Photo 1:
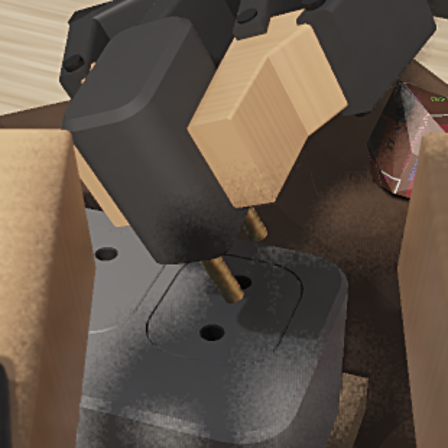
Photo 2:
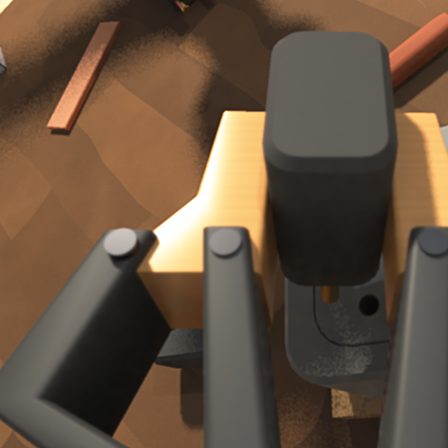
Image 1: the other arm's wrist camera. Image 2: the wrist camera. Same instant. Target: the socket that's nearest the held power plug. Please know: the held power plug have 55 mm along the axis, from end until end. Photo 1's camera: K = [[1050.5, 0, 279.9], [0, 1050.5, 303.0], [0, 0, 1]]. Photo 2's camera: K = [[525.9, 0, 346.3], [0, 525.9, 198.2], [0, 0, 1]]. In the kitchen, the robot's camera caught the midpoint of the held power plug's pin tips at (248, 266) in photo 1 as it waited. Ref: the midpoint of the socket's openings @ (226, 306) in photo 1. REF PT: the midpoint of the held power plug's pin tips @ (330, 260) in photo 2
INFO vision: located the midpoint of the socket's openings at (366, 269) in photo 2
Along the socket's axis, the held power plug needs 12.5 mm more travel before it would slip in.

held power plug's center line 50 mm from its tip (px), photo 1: (136, 87)
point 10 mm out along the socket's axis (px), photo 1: (225, 272)
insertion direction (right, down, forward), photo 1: [-0.02, 0.77, 0.64]
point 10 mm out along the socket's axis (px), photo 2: (352, 257)
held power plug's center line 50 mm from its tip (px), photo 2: (330, 110)
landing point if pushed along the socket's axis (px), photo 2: (348, 274)
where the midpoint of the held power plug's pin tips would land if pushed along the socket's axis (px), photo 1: (248, 309)
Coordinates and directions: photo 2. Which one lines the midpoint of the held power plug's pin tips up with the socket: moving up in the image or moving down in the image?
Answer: up
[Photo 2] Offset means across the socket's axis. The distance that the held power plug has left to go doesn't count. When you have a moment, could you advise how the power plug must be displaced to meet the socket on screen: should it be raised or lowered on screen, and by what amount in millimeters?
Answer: Raised, 0.9 mm
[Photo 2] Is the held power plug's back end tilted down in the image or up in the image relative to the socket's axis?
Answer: up
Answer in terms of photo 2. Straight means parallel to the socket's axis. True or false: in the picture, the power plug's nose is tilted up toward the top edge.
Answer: False
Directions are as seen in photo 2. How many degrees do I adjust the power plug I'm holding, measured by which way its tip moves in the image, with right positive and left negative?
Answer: 23°
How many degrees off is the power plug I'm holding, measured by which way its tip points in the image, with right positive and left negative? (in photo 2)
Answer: -23°
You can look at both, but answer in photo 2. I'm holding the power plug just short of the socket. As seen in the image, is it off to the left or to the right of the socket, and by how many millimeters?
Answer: To the left, 5.0 mm
